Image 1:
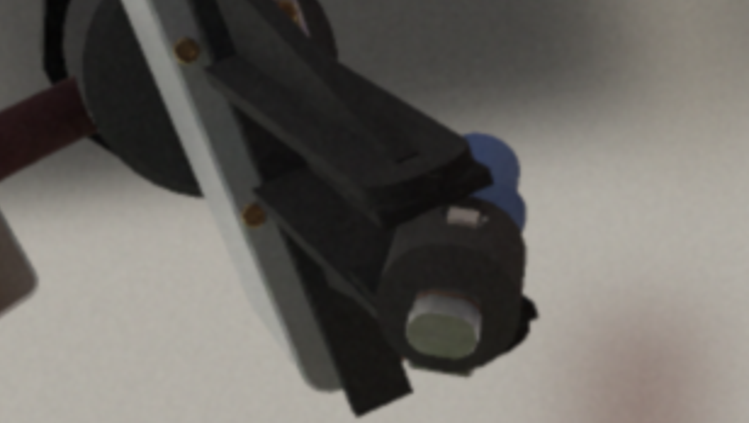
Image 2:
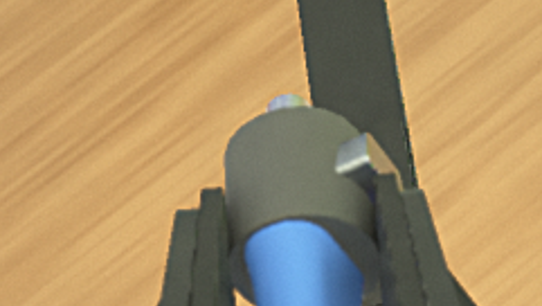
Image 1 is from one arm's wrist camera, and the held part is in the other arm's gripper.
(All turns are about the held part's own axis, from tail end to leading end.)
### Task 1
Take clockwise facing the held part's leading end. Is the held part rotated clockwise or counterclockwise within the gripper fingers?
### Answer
Clockwise
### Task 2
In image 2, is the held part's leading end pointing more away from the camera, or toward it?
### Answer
Away
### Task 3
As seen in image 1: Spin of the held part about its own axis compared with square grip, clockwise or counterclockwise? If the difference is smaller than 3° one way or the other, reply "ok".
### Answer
Clockwise
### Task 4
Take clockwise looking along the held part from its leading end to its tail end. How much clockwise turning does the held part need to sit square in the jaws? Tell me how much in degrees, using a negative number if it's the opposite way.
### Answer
-26
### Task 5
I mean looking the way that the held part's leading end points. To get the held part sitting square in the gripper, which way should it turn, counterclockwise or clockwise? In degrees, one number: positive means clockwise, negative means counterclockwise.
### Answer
+26
